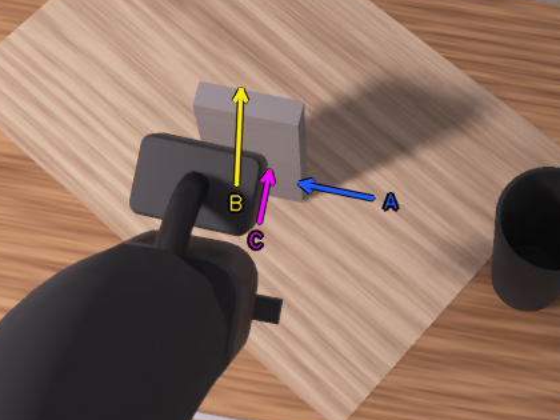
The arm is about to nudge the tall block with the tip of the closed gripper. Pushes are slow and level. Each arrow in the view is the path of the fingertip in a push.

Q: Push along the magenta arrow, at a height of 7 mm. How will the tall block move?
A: It slides, and turns counterclockwise by about 25° (seen from above).
